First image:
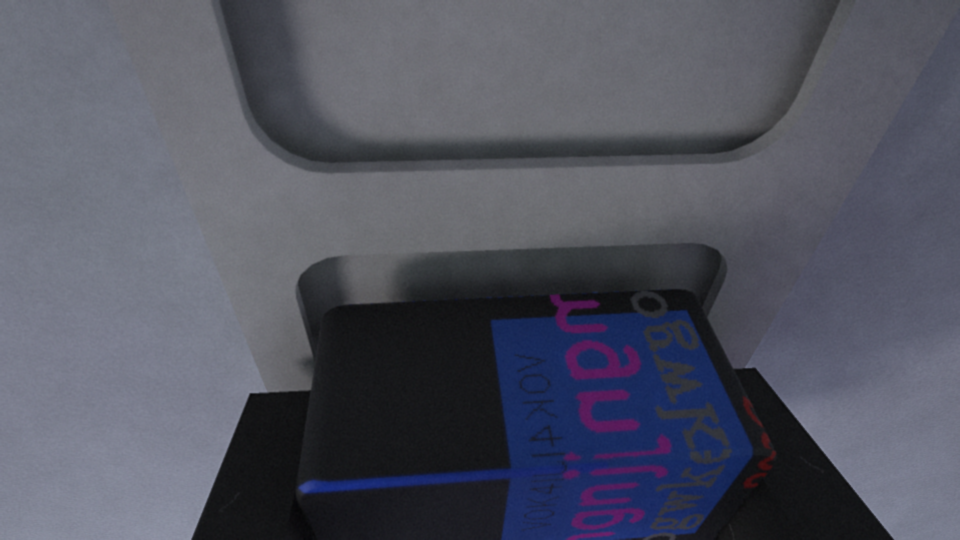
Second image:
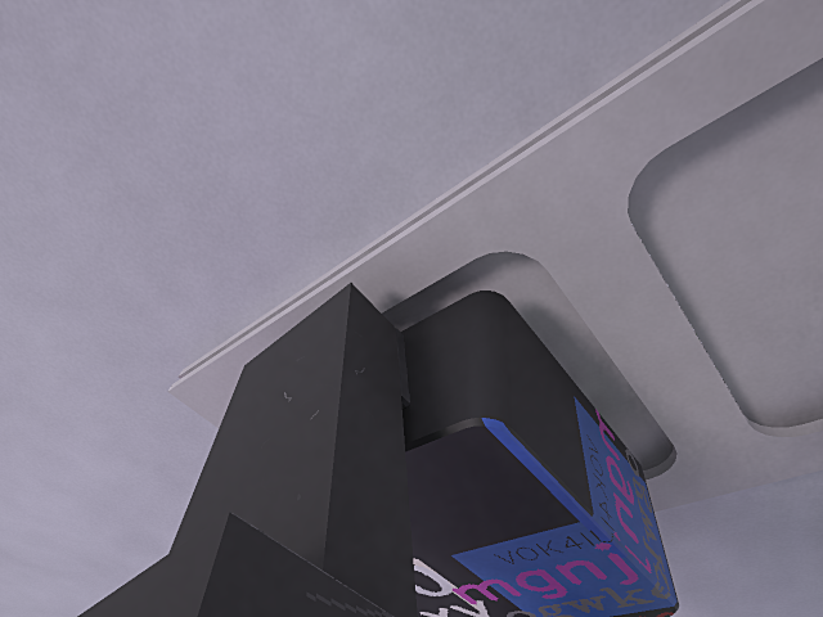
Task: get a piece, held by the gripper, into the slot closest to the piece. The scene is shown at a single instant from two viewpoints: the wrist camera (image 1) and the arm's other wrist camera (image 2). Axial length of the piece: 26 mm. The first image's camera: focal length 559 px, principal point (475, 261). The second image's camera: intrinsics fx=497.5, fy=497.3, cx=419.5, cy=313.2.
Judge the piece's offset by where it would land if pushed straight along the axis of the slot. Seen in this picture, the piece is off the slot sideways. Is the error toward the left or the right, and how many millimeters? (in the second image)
Toward the left, 2.6 mm
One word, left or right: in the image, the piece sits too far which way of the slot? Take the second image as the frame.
left
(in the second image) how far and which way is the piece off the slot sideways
2.6 mm left
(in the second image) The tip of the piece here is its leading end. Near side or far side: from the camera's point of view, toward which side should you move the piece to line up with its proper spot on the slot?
Near side
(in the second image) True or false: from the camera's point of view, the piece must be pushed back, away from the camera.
False
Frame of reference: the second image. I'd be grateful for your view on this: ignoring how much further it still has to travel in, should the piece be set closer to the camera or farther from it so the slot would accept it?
closer
